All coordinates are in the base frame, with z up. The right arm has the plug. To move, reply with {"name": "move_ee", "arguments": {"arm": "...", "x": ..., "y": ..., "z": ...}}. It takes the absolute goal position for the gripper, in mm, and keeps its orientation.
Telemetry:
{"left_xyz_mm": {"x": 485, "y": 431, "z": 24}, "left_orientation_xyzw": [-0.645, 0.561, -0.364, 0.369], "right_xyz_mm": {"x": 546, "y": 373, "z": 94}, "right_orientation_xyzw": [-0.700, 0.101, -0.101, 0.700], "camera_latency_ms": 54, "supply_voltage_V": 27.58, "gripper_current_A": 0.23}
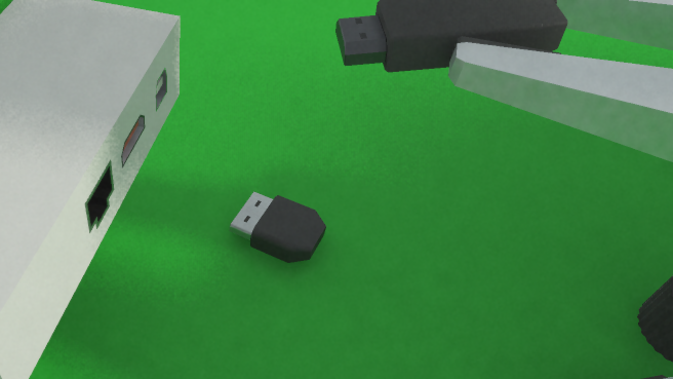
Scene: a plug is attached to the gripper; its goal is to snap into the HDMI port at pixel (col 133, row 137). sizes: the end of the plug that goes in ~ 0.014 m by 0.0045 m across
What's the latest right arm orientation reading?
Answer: [-0.700, 0.101, -0.101, 0.700]
